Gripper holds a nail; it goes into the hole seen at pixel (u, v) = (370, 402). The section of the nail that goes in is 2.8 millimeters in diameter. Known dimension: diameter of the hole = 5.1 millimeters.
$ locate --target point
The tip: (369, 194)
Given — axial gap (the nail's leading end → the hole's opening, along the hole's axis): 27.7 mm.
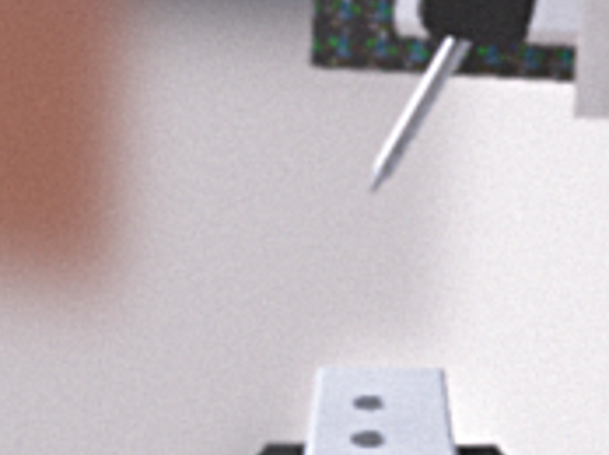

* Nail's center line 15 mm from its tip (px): (427, 95)
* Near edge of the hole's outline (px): (370, 410)
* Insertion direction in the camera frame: [0.00, 0.95, 0.32]
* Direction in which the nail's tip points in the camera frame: [-0.51, 0.86, 0.07]
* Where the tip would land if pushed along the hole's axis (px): (370, 388)
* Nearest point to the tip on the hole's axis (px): (369, 203)
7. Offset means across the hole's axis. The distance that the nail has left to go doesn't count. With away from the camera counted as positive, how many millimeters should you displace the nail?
-5.1 mm
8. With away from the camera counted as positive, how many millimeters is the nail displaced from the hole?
5.1 mm
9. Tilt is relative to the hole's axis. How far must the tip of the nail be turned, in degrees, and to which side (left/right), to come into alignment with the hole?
30 degrees, right
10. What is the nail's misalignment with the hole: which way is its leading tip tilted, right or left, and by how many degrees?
Left, 30 degrees
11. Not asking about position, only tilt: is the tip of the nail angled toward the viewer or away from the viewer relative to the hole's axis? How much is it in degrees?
Toward, 14°
